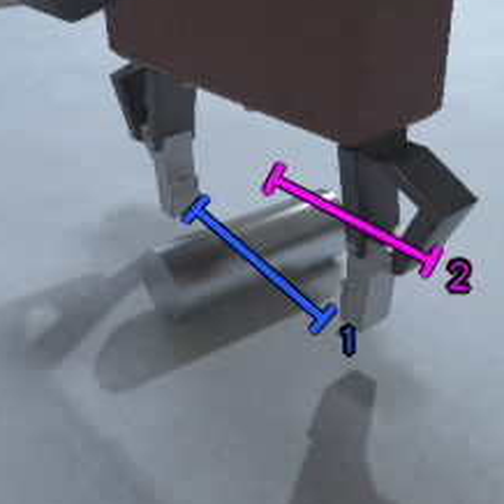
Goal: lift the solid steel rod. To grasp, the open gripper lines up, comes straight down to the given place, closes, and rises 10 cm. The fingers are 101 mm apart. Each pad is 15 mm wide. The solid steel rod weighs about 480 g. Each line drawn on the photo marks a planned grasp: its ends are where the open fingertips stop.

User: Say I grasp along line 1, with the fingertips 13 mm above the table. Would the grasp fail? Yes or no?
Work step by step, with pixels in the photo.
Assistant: Open fingertips: [195, 208] and [323, 319]
Way in: clear.
The fingers overlap it by 18 mm from their tips.
Width at the pads: 31 mm
Once gripped, the pads press on it head-on.
Weight: about 480 g
Center of mass: [250, 252], 1 mm horizontally from the middle of where it's gripped
The pads can hold that.
Answer: No
